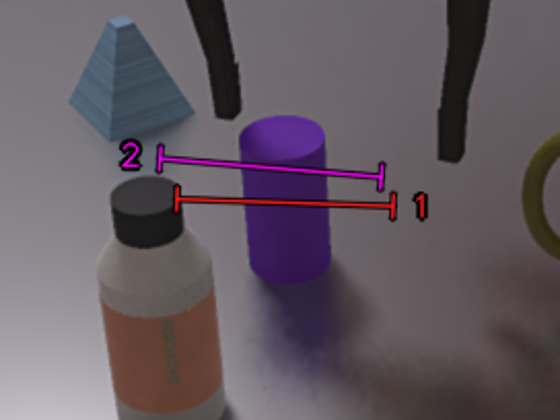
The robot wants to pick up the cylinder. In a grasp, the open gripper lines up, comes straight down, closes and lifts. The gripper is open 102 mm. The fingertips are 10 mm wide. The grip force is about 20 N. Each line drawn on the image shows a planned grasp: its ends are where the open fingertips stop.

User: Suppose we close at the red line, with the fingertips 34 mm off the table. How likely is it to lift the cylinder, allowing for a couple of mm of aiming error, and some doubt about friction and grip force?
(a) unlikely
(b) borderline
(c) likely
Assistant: c
